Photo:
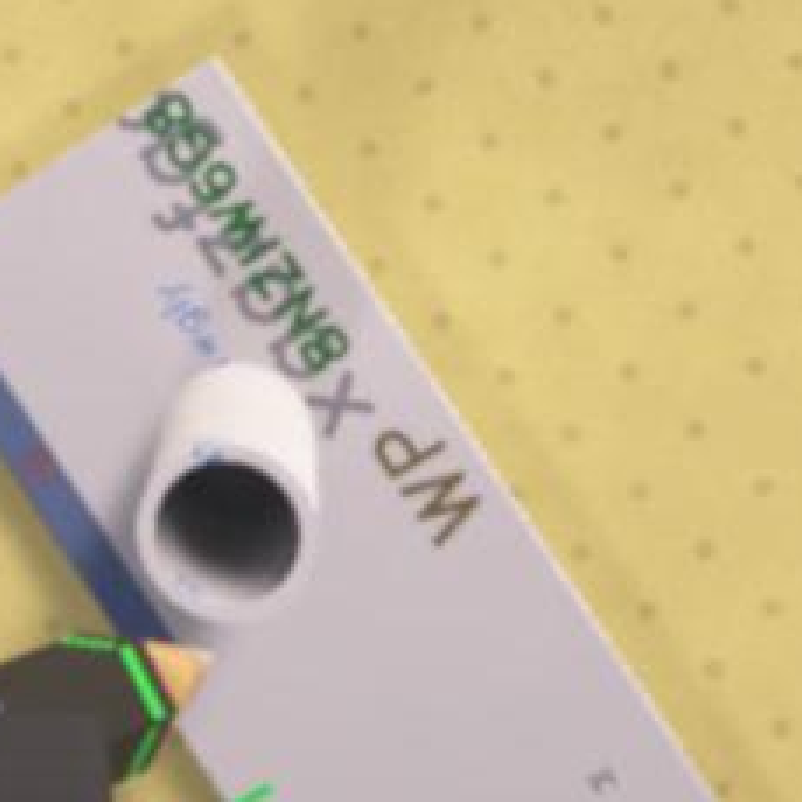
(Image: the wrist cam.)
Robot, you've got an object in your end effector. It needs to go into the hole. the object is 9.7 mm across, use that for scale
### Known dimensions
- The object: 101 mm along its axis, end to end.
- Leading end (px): (208, 659)
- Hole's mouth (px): (226, 532)
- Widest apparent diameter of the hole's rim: 150 px
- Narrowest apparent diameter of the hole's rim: 143 px
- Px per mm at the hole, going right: 12.1
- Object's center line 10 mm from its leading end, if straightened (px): (202, 703)
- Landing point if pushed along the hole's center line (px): (221, 558)

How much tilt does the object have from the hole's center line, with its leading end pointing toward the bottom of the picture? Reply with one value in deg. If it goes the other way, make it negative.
2

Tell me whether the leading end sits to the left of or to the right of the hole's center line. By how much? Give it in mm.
Left, 0.4 mm

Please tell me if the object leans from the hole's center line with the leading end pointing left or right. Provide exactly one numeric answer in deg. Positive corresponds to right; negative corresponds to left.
26

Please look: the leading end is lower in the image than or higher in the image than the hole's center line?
Lower

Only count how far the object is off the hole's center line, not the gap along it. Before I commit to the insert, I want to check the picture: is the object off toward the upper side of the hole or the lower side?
It's off toward the lower side in the picture.
